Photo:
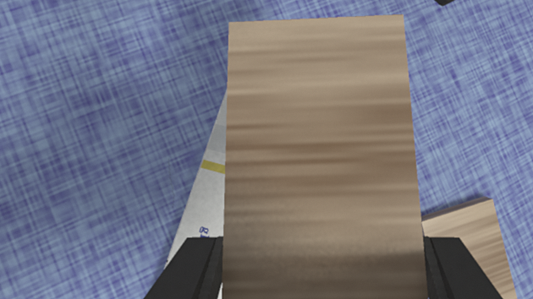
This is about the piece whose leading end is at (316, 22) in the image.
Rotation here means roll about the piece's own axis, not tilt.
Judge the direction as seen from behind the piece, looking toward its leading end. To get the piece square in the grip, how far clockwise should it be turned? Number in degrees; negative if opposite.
2.3

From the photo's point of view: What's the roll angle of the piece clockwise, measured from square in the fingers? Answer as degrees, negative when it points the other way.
-2.3

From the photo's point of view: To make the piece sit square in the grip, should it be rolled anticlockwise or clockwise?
clockwise
